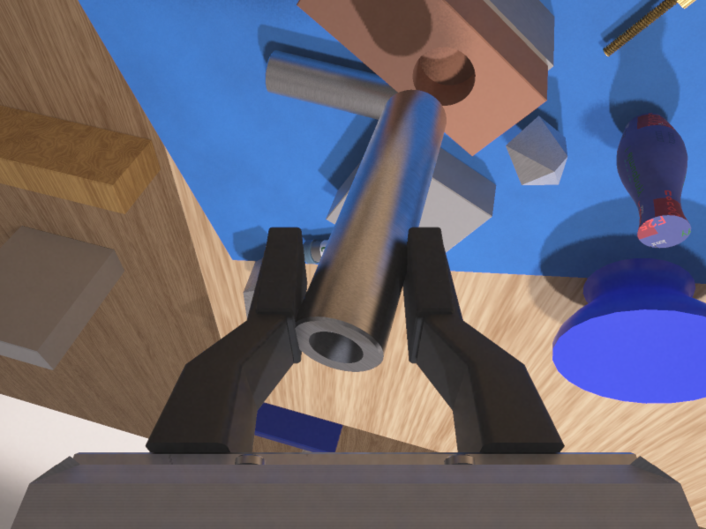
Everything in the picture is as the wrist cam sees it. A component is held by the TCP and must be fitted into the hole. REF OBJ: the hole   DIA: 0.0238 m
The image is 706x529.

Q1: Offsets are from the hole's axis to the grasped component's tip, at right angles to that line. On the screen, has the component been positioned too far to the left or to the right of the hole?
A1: It has been positioned too far to the left.
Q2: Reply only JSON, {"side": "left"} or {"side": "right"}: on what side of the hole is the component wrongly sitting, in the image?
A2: {"side": "left"}
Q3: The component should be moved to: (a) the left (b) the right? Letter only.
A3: b
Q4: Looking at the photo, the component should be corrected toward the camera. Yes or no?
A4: Yes
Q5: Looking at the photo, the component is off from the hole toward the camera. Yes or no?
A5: No
